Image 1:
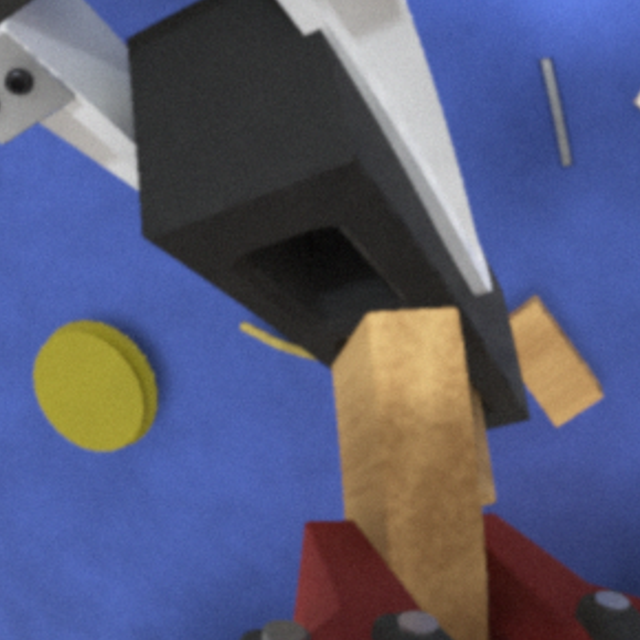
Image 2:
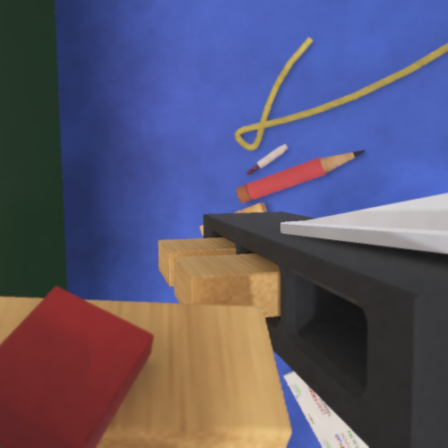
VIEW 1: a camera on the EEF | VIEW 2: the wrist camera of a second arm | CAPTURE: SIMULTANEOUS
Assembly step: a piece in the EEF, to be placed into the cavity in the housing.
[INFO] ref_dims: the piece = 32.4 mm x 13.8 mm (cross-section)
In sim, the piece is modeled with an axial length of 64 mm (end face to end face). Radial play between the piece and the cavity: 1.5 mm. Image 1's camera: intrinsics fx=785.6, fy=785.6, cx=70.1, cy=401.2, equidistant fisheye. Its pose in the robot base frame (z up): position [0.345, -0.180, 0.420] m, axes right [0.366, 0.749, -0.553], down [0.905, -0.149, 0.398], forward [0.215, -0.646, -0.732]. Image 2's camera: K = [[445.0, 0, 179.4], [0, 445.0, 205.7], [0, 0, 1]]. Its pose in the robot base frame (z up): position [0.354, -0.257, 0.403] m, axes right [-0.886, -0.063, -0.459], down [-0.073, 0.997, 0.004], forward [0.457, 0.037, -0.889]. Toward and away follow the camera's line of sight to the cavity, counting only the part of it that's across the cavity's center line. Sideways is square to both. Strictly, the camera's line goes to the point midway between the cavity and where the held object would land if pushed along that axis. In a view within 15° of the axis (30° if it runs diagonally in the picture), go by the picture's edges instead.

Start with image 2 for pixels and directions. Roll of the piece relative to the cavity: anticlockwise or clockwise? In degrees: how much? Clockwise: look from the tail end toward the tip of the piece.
Clockwise, 30°
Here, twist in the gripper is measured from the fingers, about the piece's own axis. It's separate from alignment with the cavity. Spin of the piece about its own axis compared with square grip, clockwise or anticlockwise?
Anticlockwise
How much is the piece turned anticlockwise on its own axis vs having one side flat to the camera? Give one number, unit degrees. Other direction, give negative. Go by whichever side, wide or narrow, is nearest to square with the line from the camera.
35
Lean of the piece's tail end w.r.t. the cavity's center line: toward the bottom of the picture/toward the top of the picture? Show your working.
Tip at (269, 378)
20 mm back along its center line: (181, 376)
If it were straight, that would be at (182, 387)
The difference has a component of 10.7 px toward the top of the picture
At about 4.84 px/mm, that's 10.7 / 4.84 = 2.2 mm
Its tail end leans asin(2.2 / 20) = 6° that way, so its tip points toward the bottom of the picture
Final answer: Up
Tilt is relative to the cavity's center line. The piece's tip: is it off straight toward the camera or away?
Toward, by 4°.
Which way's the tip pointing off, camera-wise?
Toward the camera.
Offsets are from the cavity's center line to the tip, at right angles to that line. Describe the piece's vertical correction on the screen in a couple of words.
Move it up
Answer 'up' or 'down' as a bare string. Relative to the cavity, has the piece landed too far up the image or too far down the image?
down
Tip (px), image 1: (388, 340)
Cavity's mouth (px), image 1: (327, 287)
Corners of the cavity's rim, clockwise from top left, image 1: (237, 262), (332, 229), (402, 308), (323, 331)
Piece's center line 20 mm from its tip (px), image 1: (402, 468)
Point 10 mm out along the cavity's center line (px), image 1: (336, 340)
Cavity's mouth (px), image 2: (319, 324)
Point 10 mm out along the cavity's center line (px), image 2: (279, 327)
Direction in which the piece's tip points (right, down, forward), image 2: [1.00, 0.05, 0.07]
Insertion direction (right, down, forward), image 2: [0.98, -0.03, 0.17]
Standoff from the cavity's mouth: 14.2 mm
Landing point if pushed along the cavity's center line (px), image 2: (327, 372)
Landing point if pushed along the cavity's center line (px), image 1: (373, 261)
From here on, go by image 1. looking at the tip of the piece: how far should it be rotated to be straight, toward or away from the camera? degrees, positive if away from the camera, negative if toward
+7°
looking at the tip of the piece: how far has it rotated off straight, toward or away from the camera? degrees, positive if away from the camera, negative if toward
-7°
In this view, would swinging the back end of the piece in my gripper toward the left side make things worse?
Yes
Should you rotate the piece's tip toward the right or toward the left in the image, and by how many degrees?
Toward the left, 2°
